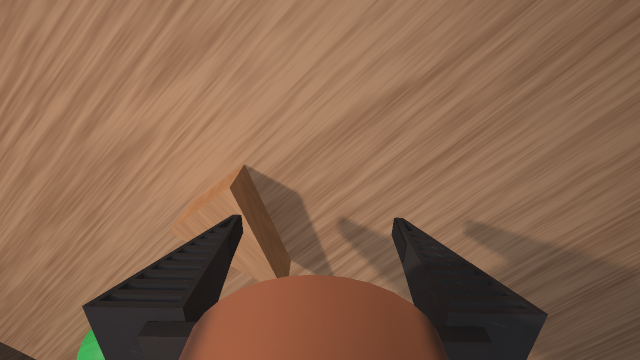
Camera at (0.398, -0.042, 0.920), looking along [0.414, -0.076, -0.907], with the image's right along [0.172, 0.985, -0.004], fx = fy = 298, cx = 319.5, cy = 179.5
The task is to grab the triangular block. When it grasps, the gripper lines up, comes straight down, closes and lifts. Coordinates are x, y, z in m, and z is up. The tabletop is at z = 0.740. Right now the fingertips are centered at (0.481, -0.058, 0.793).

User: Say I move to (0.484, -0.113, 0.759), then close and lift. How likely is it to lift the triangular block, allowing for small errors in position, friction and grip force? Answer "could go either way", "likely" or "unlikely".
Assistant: could go either way

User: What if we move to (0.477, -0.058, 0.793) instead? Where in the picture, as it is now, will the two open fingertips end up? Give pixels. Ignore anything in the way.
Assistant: (240, 217) and (392, 220)

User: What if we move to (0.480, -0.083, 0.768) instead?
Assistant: (212, 206) and (342, 208)
